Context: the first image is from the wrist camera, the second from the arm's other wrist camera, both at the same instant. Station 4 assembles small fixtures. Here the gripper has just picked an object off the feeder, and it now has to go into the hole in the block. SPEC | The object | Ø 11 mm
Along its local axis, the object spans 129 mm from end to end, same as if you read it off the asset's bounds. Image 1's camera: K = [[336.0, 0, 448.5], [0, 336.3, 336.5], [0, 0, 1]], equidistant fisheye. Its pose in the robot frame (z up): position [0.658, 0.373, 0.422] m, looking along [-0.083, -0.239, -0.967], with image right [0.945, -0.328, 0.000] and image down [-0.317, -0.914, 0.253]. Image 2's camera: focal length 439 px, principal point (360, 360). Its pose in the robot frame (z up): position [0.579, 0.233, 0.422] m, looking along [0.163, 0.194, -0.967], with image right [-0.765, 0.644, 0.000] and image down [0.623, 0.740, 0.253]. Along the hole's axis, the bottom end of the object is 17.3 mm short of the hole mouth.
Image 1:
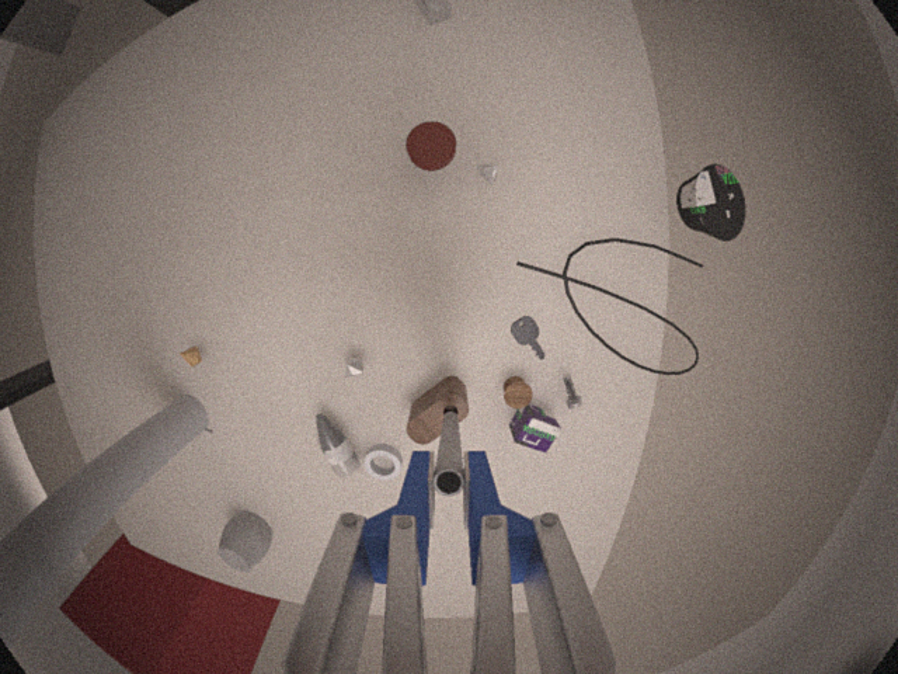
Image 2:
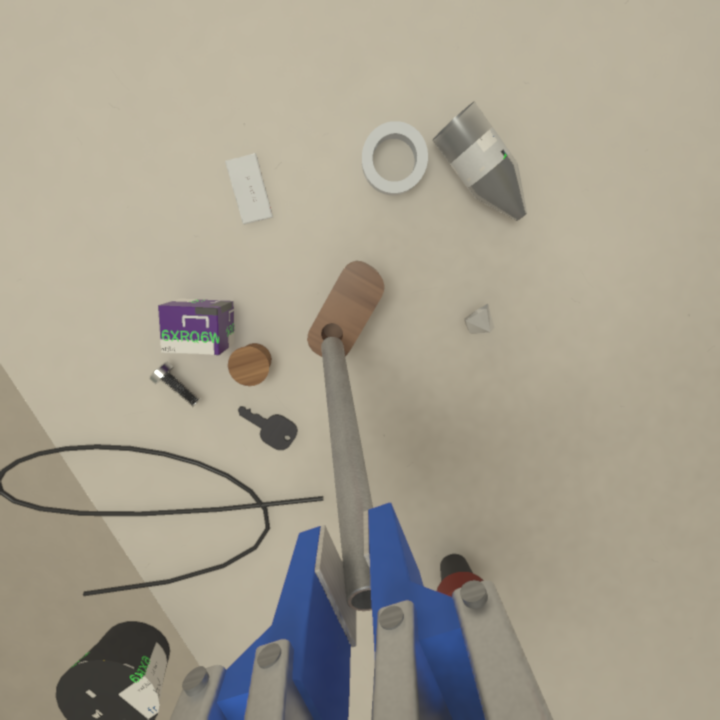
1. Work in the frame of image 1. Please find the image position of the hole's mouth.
(450, 412)
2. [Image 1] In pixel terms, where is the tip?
(450, 419)
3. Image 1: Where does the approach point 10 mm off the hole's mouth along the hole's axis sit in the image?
(450, 418)
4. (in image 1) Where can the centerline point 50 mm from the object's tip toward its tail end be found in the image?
(450, 434)
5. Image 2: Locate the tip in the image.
(332, 346)
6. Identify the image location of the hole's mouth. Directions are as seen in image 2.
(332, 334)
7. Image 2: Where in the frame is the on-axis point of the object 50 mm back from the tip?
(340, 408)
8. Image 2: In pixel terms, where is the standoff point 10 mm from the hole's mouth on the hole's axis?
(330, 337)
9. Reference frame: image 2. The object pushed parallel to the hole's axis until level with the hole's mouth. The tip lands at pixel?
(334, 339)
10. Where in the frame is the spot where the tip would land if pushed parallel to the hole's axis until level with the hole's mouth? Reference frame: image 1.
(450, 408)
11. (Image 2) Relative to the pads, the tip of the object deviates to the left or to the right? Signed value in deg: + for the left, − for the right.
+1
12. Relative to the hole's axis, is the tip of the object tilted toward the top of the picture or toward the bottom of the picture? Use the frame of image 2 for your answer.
up
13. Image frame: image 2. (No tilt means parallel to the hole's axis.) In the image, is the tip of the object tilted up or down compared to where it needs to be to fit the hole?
up
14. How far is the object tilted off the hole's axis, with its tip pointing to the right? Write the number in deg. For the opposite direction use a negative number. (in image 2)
-7
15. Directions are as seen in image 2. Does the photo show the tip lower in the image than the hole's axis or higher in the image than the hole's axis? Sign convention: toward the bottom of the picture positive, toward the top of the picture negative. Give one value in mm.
+2.9
